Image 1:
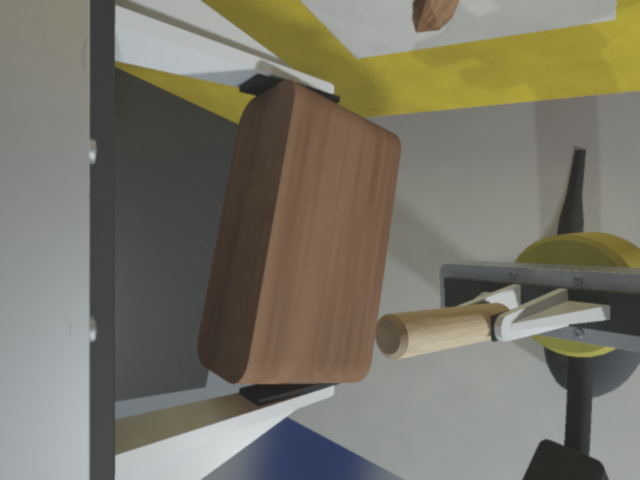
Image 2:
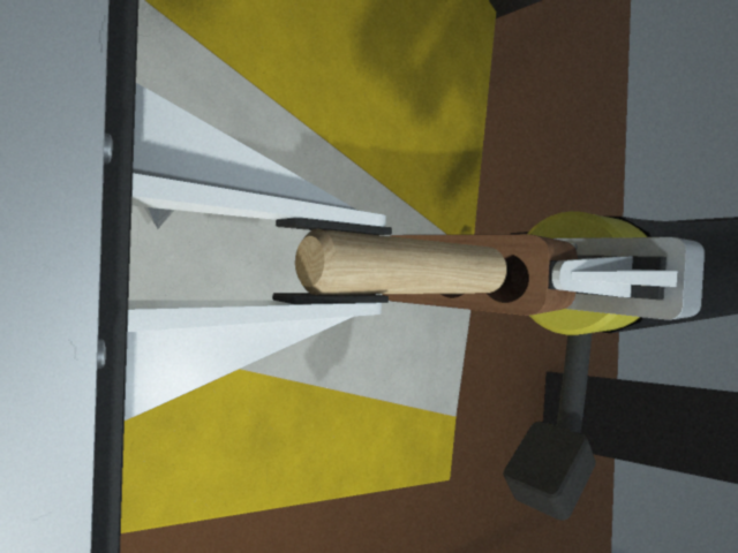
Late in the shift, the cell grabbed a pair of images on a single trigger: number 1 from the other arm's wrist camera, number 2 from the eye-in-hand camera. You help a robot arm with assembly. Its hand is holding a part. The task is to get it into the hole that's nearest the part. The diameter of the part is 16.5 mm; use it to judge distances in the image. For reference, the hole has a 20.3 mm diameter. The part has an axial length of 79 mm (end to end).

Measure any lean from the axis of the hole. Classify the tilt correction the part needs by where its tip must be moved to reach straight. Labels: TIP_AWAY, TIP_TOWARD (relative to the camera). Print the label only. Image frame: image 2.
TIP_AWAY
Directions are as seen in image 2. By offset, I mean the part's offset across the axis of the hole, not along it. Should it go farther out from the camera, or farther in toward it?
Farther out from the camera, 4.2 mm.
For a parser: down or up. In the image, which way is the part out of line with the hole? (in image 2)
up
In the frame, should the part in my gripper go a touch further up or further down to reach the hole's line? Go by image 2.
down
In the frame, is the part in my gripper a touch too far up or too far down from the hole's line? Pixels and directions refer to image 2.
up
